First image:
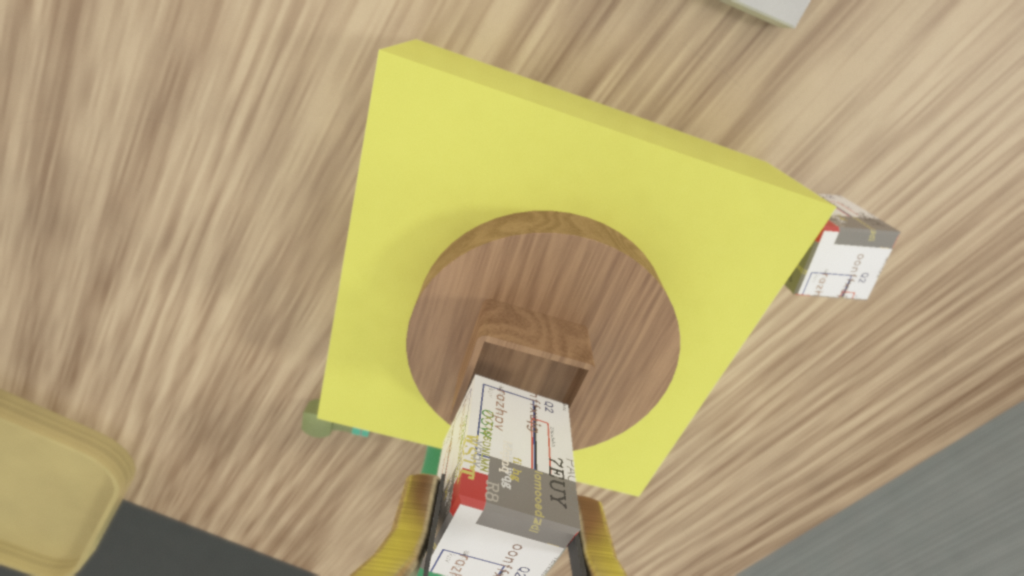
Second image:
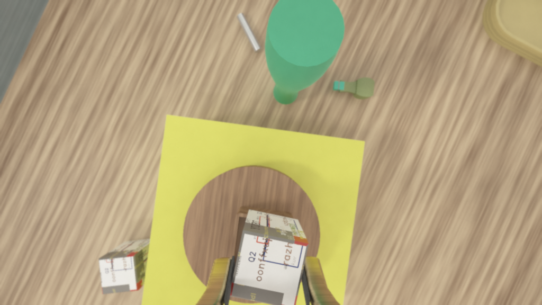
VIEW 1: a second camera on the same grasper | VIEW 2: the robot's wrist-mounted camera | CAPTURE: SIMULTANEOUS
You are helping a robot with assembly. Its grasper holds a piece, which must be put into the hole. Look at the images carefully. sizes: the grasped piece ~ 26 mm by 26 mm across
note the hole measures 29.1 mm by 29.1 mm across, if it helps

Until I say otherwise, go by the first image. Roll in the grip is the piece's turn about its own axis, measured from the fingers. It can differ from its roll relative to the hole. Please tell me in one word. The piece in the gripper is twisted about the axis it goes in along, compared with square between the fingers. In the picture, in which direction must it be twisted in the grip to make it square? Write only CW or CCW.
CCW
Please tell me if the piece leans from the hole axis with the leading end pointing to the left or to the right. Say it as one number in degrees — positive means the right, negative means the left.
0
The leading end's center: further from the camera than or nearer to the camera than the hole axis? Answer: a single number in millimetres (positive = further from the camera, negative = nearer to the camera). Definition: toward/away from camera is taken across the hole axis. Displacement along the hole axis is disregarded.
+5.4
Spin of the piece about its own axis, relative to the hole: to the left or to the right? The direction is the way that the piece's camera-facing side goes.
Right
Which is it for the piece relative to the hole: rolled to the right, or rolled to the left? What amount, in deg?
4 degrees right
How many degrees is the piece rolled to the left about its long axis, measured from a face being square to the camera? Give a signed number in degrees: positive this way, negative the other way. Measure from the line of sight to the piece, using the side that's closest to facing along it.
-19
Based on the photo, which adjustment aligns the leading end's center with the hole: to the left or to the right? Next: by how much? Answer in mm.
4.1 mm right
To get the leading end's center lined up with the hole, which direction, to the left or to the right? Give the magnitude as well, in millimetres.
4.1 mm right
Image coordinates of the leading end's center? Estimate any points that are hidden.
[504, 421]
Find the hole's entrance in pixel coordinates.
[520, 395]
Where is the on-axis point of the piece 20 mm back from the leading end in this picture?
[500, 482]
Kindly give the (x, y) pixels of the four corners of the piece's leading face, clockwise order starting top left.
[478, 376], [562, 404], [527, 461], [448, 437]
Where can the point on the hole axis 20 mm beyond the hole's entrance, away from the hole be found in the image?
[519, 452]
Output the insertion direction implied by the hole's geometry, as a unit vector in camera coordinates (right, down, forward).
[0.03, -0.49, 0.87]
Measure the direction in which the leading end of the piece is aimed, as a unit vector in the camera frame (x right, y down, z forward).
[0.03, -0.49, 0.87]
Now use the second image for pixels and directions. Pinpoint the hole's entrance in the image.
[262, 246]
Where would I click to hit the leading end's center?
[268, 238]
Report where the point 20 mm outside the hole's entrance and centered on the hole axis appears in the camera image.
[261, 262]
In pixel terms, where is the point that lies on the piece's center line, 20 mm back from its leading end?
[268, 253]
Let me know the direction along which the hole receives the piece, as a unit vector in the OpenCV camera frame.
[-0.02, 0.00, 1.00]
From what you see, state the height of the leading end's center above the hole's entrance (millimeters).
4.5
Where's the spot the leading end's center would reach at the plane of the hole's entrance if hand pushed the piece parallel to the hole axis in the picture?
[268, 235]
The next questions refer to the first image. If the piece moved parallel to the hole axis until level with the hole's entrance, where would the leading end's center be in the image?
[504, 409]
